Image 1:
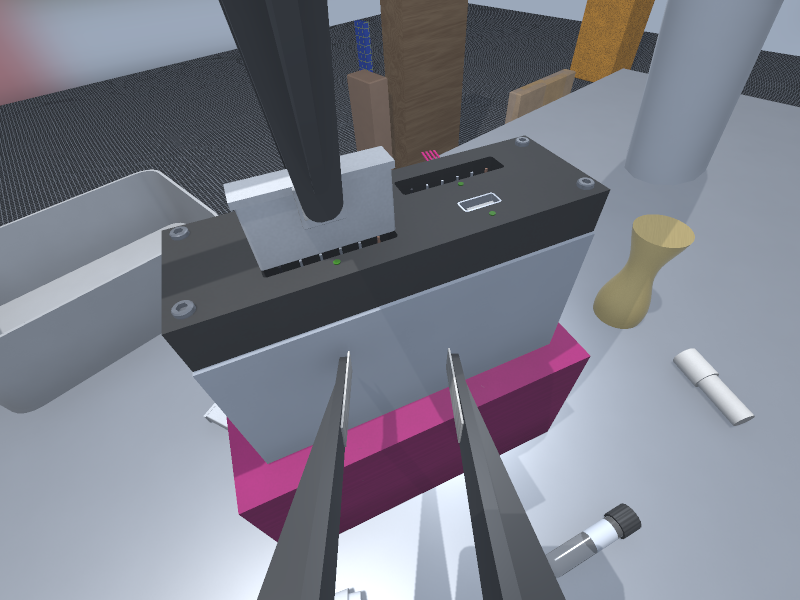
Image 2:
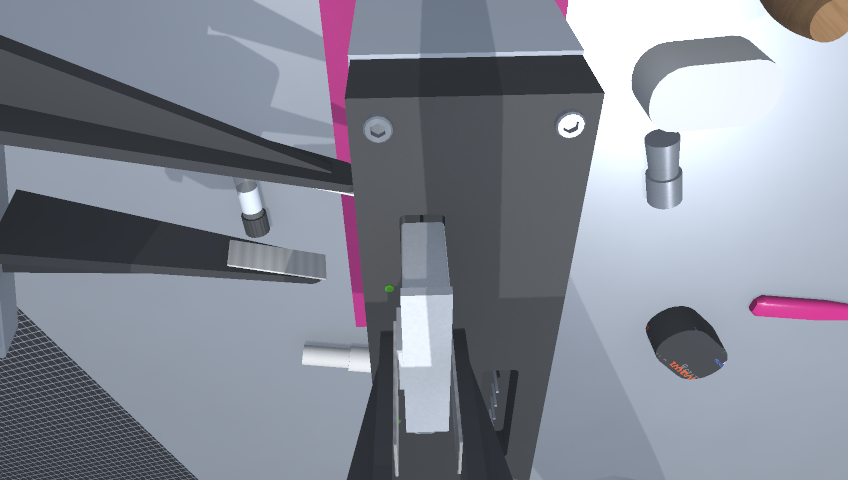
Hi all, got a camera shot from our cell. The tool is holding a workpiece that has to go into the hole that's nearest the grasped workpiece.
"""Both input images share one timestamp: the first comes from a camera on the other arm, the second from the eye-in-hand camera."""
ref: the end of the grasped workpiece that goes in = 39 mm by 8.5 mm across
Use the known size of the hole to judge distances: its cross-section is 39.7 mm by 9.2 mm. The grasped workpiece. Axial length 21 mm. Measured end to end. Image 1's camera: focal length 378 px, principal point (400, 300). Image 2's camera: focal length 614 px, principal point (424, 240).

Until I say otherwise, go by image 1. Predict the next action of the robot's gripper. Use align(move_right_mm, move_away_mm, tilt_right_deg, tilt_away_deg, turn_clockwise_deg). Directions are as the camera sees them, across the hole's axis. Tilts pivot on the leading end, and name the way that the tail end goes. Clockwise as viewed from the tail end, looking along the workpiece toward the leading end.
align(0.2, 0.0, 0, 0, 0)
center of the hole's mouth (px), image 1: (329, 247)
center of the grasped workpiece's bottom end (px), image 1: (327, 241)
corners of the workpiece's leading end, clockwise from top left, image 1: (256, 253), (385, 215), (396, 230), (261, 272)
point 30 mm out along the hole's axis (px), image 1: (305, 145)
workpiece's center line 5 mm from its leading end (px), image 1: (324, 227)
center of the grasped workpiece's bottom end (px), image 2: (423, 292)
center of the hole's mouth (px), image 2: (423, 286)
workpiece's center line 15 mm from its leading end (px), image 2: (425, 345)
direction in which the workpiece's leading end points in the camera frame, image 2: [-0.03, -0.63, 0.77]
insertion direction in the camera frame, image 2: [-0.03, -0.63, 0.77]
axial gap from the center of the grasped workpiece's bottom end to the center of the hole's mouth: 2 mm
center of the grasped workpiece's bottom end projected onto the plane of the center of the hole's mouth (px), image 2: (423, 285)
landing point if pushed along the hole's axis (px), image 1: (328, 247)
